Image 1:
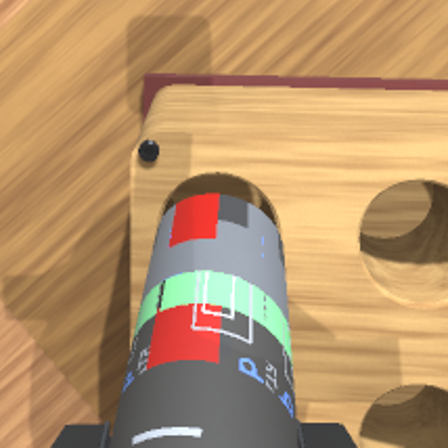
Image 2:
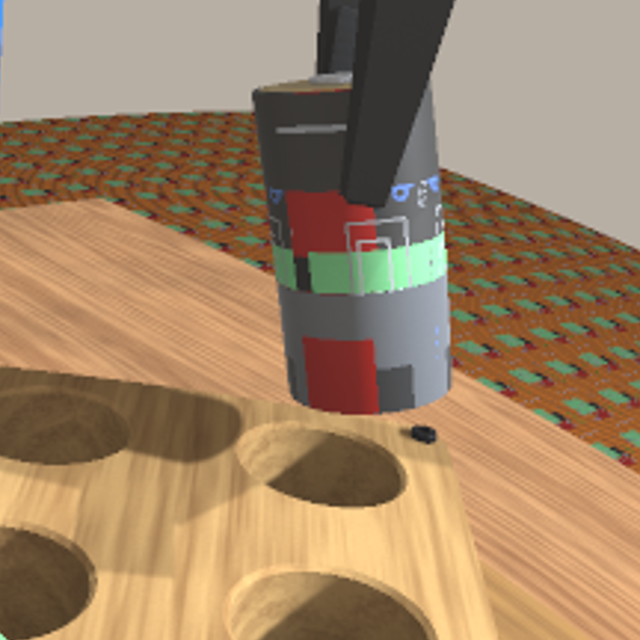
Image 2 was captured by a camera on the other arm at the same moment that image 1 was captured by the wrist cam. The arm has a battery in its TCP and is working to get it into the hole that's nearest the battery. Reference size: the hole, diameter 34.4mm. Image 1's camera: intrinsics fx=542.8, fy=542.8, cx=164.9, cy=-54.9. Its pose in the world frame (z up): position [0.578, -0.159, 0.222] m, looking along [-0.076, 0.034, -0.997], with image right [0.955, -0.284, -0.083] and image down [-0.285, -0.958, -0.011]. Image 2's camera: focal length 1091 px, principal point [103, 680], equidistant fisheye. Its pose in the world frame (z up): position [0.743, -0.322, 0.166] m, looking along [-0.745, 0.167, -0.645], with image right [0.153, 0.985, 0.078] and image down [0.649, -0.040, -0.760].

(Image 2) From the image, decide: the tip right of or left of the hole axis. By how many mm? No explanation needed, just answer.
Right, 6 mm

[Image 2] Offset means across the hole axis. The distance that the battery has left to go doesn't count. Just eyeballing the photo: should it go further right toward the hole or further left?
It should go further left.

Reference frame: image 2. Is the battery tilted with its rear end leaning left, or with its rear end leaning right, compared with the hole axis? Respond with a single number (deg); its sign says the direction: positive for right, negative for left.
-15.4

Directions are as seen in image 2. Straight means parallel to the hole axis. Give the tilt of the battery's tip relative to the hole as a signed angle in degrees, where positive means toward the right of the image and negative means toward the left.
+15.4°

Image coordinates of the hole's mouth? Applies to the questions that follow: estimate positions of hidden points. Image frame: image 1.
[218, 235]

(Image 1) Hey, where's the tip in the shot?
[218, 247]

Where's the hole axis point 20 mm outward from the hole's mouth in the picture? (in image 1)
[219, 275]

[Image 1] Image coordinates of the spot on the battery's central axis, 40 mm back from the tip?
[206, 414]

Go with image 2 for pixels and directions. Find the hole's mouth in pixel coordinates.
[322, 461]

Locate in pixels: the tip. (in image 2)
[370, 385]

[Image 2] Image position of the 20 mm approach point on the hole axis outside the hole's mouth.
[340, 375]

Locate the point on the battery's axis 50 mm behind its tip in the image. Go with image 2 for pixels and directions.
[347, 138]

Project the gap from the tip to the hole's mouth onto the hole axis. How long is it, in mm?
19 mm

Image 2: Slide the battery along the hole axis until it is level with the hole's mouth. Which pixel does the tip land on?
[352, 466]

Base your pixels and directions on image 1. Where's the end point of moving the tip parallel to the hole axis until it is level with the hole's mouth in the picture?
[217, 212]

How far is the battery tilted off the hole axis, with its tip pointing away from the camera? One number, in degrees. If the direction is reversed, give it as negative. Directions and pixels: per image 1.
-14.9

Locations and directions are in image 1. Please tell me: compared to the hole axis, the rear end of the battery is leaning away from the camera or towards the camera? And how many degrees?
Away, 14.9°
